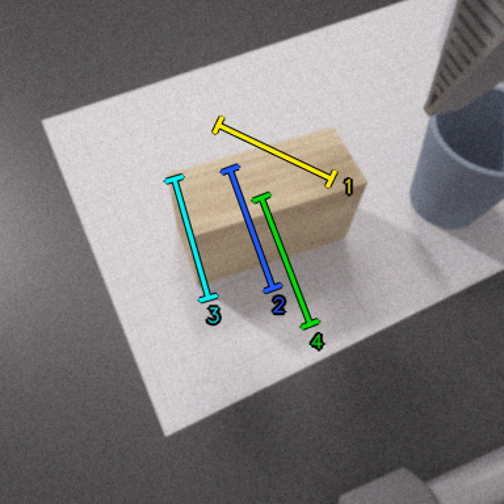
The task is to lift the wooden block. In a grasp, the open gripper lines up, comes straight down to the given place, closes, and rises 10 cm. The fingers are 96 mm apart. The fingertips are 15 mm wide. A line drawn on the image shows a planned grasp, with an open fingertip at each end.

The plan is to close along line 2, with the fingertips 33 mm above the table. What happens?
It's held firmly, and lifts cleanly.
